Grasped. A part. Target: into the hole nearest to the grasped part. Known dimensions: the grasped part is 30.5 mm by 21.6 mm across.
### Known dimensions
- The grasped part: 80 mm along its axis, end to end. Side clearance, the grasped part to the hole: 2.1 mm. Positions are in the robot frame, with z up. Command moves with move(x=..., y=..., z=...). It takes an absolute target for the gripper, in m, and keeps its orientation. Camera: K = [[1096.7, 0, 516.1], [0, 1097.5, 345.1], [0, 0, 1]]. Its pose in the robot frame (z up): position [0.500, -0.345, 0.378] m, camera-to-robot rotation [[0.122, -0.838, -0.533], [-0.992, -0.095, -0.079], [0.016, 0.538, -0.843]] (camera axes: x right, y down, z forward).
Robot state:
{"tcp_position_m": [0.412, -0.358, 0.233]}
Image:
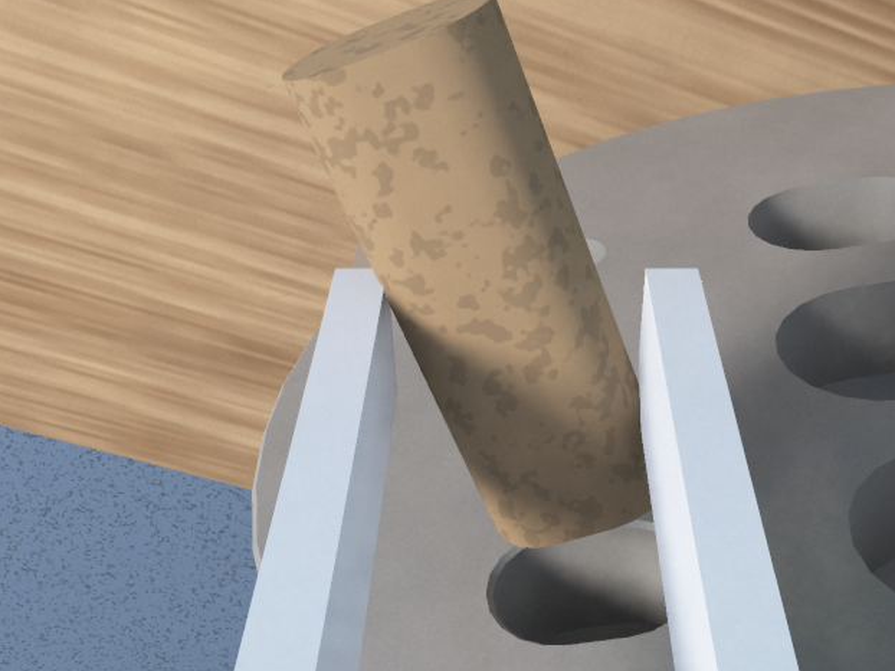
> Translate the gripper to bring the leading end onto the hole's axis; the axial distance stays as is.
move(x=0.412, y=-0.357, z=0.237)
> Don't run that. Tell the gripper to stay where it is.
move(x=0.412, y=-0.358, z=0.233)
